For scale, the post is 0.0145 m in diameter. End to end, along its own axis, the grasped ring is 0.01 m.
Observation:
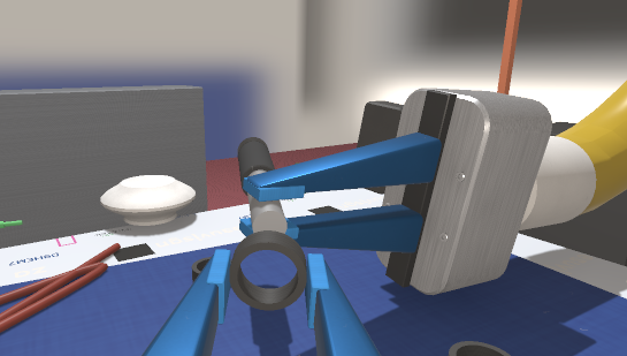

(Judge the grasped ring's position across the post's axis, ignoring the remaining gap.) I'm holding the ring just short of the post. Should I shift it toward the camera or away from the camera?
I should shift it toward the camera.
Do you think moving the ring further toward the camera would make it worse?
No
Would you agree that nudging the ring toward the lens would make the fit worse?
No
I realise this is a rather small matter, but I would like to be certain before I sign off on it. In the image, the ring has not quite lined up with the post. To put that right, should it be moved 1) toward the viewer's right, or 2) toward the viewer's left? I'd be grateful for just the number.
1
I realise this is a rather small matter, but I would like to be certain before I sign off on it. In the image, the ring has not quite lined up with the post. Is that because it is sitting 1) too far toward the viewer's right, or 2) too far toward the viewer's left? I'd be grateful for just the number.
2
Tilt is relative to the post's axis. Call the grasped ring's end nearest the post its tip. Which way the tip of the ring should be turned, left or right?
It should be turned to the left.
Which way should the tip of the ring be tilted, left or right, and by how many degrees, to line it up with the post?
Left, 8 degrees
